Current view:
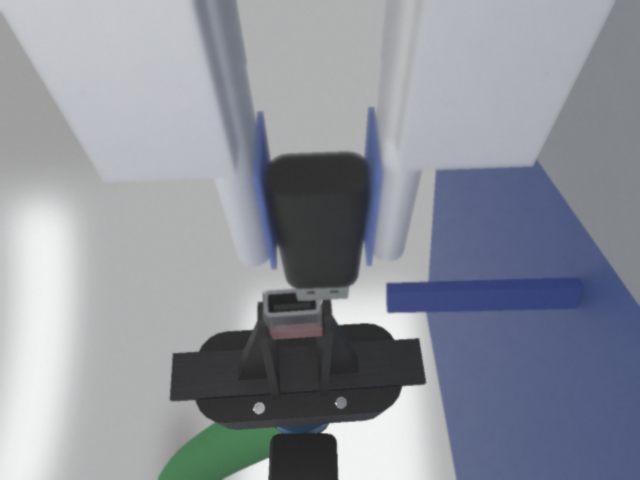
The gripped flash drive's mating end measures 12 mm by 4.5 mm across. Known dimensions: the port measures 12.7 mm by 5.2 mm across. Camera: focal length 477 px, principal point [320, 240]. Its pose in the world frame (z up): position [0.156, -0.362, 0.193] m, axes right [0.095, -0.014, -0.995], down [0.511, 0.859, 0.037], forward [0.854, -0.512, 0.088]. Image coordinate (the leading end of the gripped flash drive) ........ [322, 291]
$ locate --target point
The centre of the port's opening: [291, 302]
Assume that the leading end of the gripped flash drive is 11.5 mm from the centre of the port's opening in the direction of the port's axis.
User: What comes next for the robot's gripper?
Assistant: Shift the gripped flash drive 7.9 mm left and 2.2 mm away from the camera. Then push it straight in.
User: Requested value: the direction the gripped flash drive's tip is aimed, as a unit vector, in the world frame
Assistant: [0.99, -0.09, 0.08]
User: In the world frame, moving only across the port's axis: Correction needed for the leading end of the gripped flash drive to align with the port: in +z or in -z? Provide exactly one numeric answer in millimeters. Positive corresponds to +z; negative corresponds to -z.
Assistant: 8.1
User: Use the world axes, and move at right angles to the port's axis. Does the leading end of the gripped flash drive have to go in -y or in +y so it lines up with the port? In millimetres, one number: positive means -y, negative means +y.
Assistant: 1.0
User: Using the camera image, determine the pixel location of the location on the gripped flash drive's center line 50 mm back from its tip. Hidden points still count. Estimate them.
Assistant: [318, 175]
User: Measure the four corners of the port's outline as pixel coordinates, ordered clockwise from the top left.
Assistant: [267, 294], [315, 291], [316, 309], [267, 313]
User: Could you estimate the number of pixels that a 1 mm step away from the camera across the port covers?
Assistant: 3.6
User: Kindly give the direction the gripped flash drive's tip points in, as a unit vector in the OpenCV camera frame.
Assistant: [0.02, 0.43, 0.90]
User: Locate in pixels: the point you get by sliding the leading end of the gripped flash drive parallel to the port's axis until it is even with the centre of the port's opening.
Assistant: [323, 305]
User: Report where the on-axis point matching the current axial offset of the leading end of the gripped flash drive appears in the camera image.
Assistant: [288, 287]
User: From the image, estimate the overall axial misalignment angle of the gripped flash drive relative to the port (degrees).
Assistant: 0 deg
